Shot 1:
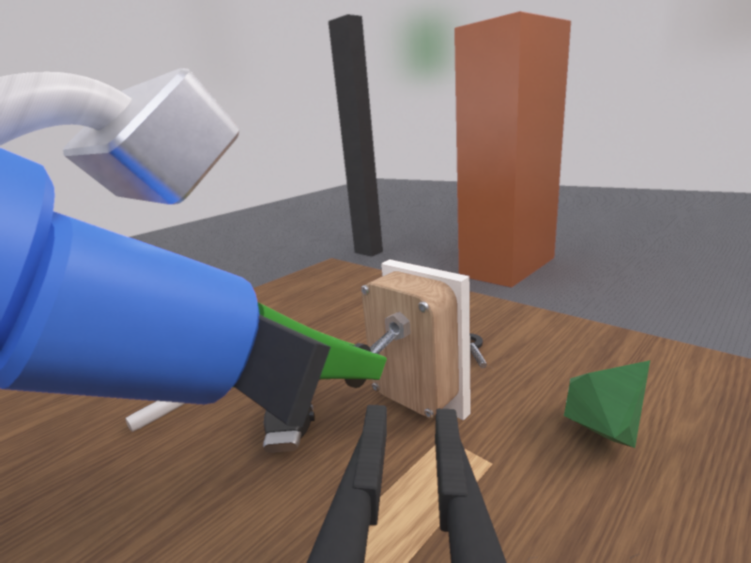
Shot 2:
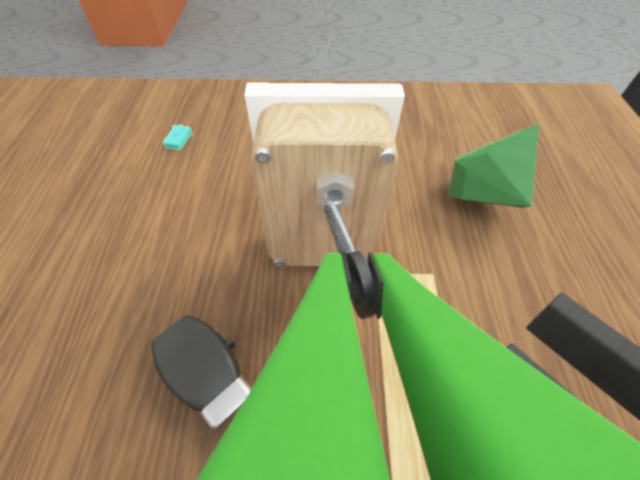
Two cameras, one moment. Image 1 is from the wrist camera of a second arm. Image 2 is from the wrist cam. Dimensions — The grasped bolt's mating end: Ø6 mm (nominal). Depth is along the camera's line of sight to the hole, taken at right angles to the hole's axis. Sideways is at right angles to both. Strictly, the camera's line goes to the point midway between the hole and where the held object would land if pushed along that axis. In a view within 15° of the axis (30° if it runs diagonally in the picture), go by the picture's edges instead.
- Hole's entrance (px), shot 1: (394, 328)
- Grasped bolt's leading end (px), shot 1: (391, 334)
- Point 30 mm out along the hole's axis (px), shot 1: (357, 350)
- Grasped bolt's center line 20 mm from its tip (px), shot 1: (374, 350)
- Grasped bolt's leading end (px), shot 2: (330, 206)
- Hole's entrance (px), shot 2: (335, 197)
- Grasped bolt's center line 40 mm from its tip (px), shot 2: (361, 292)
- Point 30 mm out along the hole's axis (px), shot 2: (337, 262)
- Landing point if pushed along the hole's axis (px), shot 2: (330, 204)
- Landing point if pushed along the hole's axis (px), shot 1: (392, 334)
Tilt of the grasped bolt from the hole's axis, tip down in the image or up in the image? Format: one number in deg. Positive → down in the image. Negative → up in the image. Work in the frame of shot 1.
-7
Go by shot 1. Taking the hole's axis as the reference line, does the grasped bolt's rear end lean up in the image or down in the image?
Down
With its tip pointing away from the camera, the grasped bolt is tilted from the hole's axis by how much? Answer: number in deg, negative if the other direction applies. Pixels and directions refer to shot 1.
13
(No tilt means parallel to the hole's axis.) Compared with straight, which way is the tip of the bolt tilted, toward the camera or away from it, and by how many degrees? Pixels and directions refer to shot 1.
Away from the camera, 13°
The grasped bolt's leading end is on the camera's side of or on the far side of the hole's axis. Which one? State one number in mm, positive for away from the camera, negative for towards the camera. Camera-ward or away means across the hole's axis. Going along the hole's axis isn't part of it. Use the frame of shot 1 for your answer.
4.2
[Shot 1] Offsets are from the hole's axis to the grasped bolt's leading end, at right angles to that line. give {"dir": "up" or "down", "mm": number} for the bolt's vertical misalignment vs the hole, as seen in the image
{"dir": "down", "mm": 2.4}
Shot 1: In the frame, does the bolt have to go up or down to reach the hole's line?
It has to go up in the frame.
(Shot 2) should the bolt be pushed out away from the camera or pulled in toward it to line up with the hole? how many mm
pulled in toward the camera, 4.3 mm
